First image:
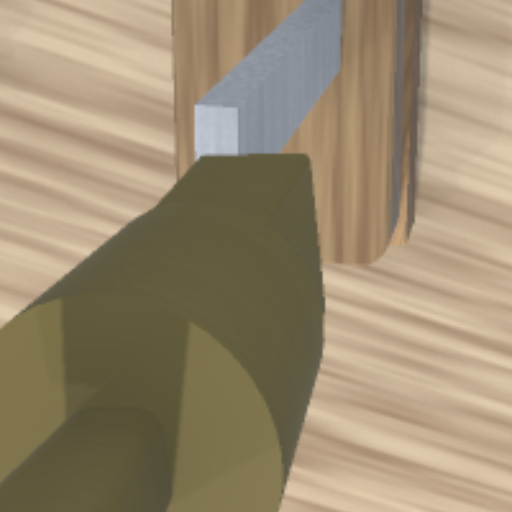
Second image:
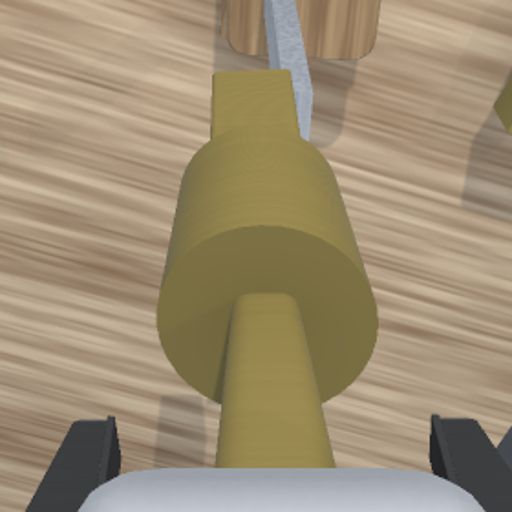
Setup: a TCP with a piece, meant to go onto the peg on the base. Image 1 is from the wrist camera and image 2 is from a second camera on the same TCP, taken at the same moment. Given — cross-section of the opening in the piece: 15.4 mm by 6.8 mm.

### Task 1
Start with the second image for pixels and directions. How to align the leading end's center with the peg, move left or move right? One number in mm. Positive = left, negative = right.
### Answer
-7.7
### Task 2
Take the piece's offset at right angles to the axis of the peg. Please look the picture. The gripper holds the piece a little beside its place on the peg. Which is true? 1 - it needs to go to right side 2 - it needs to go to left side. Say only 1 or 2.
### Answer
1
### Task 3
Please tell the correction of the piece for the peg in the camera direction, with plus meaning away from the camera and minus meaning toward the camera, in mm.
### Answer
+7.5 mm
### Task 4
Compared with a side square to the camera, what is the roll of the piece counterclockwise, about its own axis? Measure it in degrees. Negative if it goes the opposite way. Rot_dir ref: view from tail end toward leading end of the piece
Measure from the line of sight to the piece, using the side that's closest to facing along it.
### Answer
0
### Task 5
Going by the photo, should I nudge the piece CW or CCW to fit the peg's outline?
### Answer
Nudge it 6° CW.
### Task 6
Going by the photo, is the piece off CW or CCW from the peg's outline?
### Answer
It's off 6° CCW.
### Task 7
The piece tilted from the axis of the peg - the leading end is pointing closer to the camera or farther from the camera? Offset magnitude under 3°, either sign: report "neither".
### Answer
neither
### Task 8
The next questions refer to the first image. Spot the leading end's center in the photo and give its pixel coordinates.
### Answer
(263, 236)
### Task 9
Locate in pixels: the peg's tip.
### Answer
(217, 157)
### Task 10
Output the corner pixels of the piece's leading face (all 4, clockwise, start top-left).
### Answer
(197, 154), (310, 151), (327, 315), (218, 317)
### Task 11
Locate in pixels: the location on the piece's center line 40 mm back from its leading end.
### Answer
(132, 440)
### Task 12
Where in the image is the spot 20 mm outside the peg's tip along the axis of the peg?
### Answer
(158, 224)
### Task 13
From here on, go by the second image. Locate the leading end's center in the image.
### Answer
(254, 122)
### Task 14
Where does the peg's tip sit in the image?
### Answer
(295, 123)
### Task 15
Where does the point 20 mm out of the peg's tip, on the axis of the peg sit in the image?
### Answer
(306, 194)
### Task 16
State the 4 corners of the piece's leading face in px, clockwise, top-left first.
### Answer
(211, 71), (290, 67), (294, 172), (220, 174)
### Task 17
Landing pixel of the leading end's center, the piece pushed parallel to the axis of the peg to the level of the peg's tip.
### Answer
(252, 94)
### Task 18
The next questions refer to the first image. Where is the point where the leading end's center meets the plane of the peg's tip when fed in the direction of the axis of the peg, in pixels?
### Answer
(283, 205)
